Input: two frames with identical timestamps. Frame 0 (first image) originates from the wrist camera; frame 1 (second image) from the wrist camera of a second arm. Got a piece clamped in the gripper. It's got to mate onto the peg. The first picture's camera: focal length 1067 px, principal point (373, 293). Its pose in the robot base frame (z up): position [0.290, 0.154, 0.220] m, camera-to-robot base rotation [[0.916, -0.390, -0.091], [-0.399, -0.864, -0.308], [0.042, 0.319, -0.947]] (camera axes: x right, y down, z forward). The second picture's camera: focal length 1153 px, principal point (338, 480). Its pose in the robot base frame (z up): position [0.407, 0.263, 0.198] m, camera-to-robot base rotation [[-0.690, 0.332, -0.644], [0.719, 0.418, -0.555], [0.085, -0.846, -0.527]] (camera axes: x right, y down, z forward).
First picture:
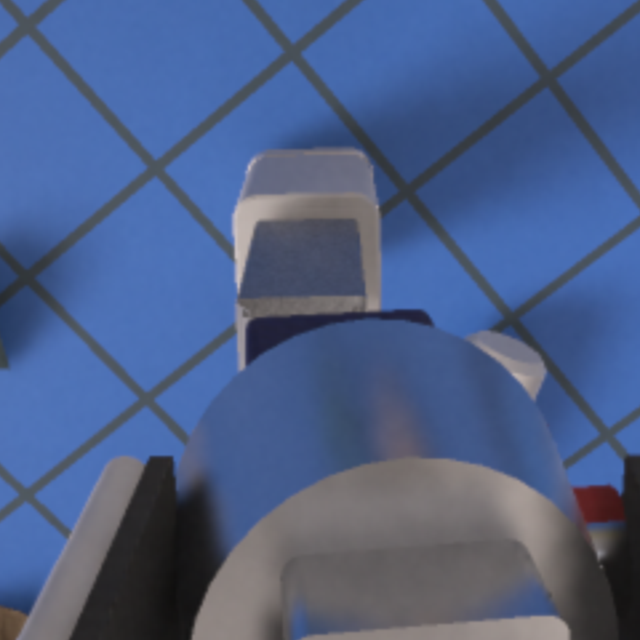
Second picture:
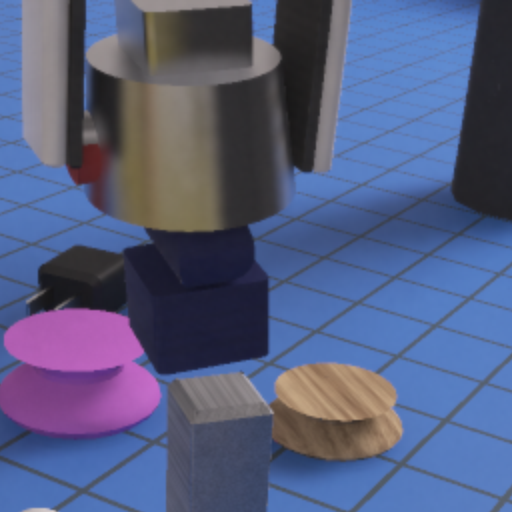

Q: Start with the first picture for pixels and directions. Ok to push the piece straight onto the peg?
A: Not yet. Tilt the piece's rear end 4 degrees left and 2 degrees farther from the camera, pivoting on its leading end. Shift the piece 4.9 mm left. Then push it straight on.

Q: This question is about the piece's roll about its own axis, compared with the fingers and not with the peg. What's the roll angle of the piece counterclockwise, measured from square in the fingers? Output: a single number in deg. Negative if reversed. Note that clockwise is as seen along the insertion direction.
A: 0
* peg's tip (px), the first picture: (302, 363)
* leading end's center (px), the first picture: (340, 399)
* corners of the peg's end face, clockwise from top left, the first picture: (242, 311), (359, 307), (361, 414), (248, 417)
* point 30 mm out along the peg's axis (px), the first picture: (297, 468)
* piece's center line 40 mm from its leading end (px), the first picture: (381, 566)
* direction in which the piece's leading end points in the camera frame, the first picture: [-0.12, -0.28, 0.95]
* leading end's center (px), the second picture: (198, 339)
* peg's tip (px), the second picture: (219, 390)
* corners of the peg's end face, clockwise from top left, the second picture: (172, 377), (242, 369), (268, 403), (195, 412)
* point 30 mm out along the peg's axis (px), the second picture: (224, 252)
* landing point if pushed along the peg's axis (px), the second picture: (196, 393)
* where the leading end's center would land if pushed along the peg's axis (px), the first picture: (339, 362)

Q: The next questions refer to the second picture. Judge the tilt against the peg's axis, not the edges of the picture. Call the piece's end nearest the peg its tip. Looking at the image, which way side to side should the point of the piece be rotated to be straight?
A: Left

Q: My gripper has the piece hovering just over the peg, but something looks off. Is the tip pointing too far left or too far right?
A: Too far right.
